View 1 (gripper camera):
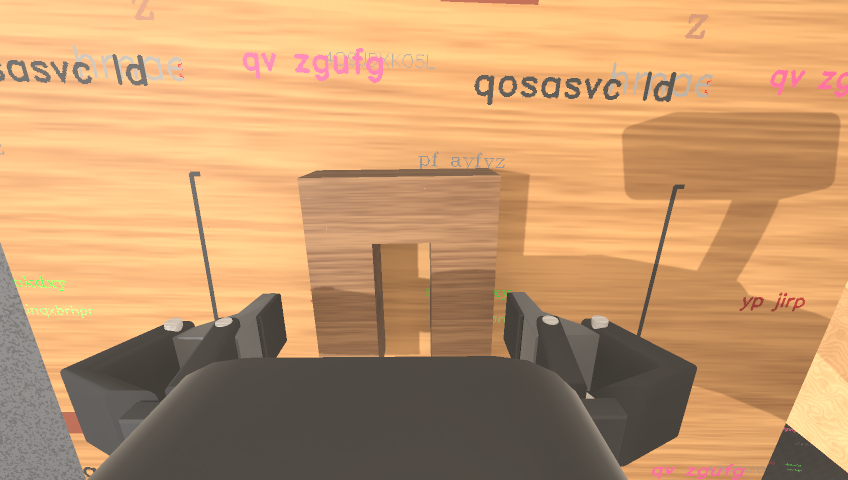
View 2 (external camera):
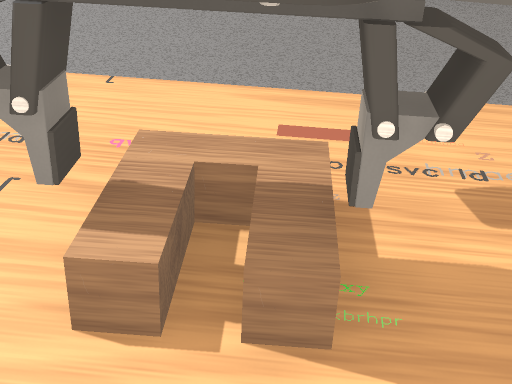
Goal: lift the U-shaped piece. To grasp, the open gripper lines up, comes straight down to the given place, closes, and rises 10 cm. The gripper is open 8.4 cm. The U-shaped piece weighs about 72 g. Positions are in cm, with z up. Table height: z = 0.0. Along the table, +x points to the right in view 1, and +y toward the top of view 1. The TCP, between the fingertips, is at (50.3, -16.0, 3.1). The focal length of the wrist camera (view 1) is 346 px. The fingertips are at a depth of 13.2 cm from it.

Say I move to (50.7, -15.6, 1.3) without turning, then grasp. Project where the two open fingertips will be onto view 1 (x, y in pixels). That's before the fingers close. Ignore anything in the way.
(310, 286) and (506, 285)

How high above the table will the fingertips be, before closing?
1.3 cm

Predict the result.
It's held firmly, and lifts cleanly.
